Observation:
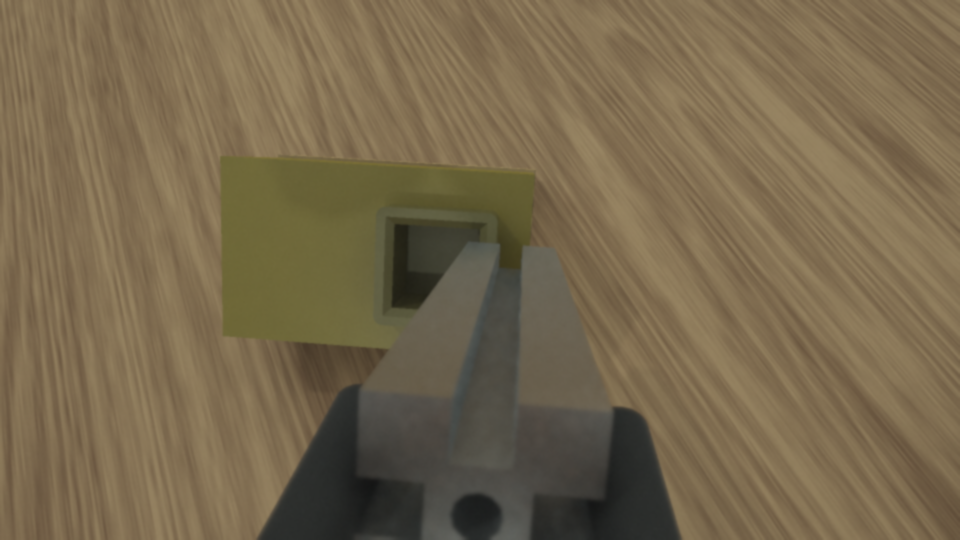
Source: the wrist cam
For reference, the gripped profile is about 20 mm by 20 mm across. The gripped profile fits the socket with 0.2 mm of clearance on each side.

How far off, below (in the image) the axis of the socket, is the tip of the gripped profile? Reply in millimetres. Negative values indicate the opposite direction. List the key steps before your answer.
Tip at (508, 287), socket at (434, 270)
Gap along the axis ≈ 0.2 mm
Pushed straight in, it lands at (508, 286)
Its miss has a component of 15.5 px down in the image
Scale that way ≈ 4.19 px/mm
Offset = 15.5 / 4.19 = 3.7 mm
Answer: 3.7
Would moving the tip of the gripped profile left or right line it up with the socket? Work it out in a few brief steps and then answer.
Tip at (508, 287), socket at (434, 270)
Gap along the axis ≈ 0.2 mm
Pushed straight in, it lands at (508, 286)
Its miss has a component of 74.4 px right
Scale that way ≈ 4.25 px/mm
Offset = 74.4 / 4.25 = 17.5 mm
Answer: left
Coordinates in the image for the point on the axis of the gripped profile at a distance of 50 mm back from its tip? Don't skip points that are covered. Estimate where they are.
(499, 349)
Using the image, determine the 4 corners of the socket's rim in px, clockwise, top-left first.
(392, 224), (479, 230), (474, 315), (389, 309)
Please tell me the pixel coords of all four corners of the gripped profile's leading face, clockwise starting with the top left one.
(468, 241), (554, 247), (547, 331), (463, 324)
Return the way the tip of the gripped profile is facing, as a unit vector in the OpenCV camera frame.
[0.07, -0.17, 0.98]
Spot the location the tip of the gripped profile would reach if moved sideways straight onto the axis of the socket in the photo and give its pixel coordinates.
(433, 270)
